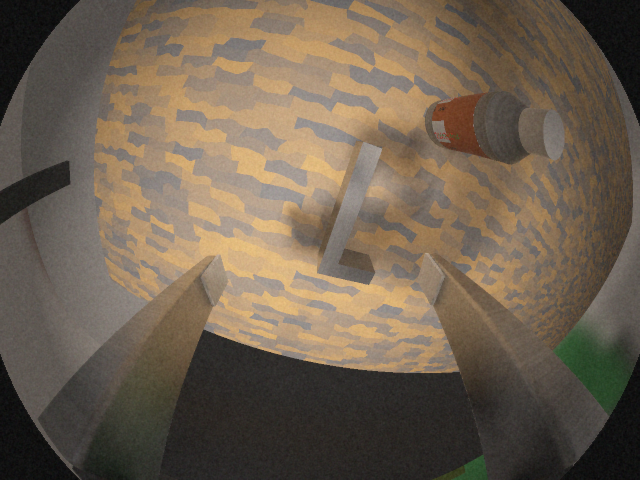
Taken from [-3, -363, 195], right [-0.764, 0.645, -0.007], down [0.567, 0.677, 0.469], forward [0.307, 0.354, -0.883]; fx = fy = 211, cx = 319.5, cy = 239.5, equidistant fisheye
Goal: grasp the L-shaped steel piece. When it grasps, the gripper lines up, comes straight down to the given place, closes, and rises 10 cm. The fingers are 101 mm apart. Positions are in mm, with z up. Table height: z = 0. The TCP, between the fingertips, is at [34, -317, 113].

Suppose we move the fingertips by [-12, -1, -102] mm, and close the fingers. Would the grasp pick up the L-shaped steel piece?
Yes

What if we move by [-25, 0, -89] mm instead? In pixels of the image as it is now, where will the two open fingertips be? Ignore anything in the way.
[285, 190] and [402, 191]

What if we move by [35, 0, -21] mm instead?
[209, 276] and [359, 278]

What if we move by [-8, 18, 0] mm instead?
[260, 283] and [443, 278]

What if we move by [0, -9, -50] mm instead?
[242, 218] and [386, 216]
